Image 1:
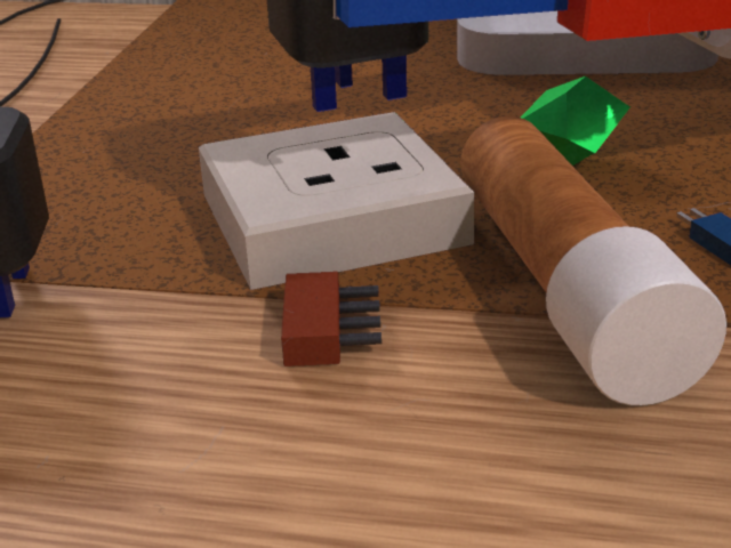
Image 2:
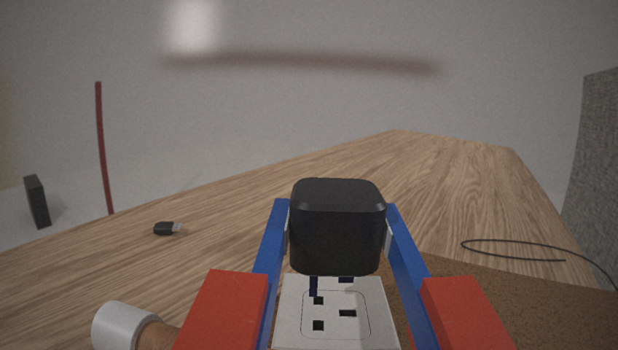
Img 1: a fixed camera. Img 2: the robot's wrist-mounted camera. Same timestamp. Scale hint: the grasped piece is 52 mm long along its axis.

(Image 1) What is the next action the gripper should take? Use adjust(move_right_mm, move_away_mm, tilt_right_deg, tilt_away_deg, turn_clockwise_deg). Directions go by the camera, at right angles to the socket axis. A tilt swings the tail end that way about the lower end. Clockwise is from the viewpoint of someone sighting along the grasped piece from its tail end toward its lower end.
adjust(-3.1, 3.3, 0, 1, 0)

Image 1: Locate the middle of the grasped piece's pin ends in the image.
[350, 91]

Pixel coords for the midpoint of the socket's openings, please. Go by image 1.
[344, 162]

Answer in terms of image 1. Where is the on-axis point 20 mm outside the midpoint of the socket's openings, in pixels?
[340, 102]

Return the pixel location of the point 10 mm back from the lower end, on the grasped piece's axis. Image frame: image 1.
[348, 60]

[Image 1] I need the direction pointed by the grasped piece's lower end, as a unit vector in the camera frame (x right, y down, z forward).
[0.04, 0.85, 0.52]

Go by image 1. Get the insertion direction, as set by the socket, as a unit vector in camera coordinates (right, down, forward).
[0.04, 0.86, 0.50]

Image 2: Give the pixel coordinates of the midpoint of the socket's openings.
[334, 312]

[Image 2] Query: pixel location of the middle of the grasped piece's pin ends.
[331, 281]

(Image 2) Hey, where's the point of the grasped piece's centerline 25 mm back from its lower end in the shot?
[334, 240]

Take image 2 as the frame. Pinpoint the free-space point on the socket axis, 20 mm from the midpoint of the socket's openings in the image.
[338, 286]

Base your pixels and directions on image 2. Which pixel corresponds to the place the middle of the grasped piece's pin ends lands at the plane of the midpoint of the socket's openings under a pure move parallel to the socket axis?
[328, 314]

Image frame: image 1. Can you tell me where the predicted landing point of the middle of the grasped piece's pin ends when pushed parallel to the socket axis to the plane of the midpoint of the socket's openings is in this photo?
[353, 165]

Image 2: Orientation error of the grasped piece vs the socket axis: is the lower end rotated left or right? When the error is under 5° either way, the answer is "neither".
neither

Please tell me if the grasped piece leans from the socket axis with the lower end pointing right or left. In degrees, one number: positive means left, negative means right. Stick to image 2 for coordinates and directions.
-1
